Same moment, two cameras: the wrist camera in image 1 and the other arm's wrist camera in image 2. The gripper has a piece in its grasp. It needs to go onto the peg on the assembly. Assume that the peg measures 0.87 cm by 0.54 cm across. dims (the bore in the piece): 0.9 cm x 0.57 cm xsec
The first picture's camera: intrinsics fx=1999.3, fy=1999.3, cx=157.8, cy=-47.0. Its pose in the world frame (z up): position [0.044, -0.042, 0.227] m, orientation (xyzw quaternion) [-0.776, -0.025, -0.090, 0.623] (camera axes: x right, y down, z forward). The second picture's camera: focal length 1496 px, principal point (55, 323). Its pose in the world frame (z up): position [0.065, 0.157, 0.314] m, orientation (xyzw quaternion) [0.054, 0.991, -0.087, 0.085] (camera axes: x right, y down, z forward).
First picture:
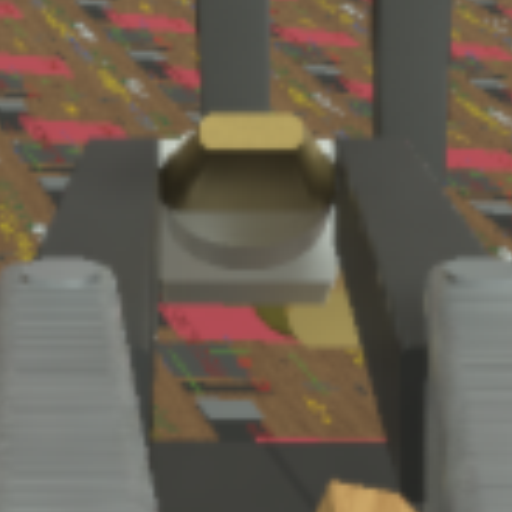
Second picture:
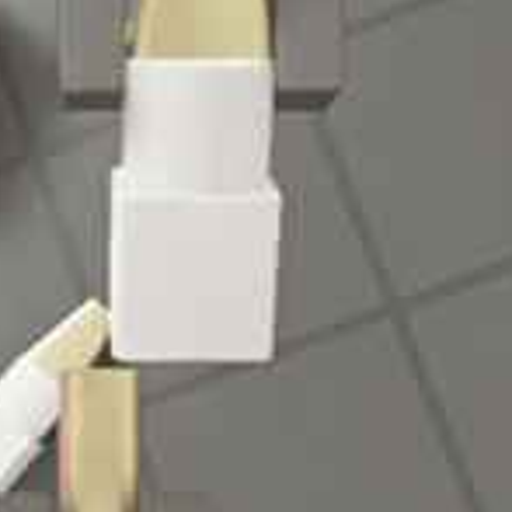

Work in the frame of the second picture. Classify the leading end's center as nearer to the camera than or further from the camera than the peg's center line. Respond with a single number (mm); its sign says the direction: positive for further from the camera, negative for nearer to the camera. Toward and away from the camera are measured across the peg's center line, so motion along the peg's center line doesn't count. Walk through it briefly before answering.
Leading end at (187, 339), peg at (99, 371)
Gap along the axis ≈ 3.8 mm
Pushed straight on, it lands at (187, 377)
Its miss has a component of 6.0 px nearer to the camera
Scale that way ≈ 0.81 px/mm
Offset = 6.0 / 0.81 = 7.4 mm
So: -7.4

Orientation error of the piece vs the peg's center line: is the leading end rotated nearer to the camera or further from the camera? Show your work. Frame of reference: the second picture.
If it were straight, the piece would be seen about 86° from end-on
It's seen about 70° from end-on
Its tail end leans 86 - 70 = 16° nearer to the camera, so its leading end points further from the camera
So: Further

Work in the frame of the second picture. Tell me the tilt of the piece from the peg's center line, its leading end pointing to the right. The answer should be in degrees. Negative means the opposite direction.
-2

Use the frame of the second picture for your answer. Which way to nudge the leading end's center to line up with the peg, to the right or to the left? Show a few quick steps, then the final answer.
Leading end at (187, 339), peg at (99, 371)
Gap along the axis ≈ 3.8 mm
Pushed straight on, it lands at (187, 377)
Its miss has a component of 87.6 px to the right
Scale that way ≈ 9.61 px/mm
Offset = 87.6 / 9.61 = 9.1 mm
So: Left
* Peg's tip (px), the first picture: (335, 318)
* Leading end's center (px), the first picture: (243, 240)
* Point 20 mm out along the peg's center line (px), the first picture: (351, 359)
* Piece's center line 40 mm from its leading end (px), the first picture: (249, 152)
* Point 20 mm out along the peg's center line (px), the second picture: (100, 183)
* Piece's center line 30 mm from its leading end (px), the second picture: (200, 43)
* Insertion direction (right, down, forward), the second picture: [0.00, 1.00, 0.05]
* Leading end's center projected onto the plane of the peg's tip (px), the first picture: (242, 235)
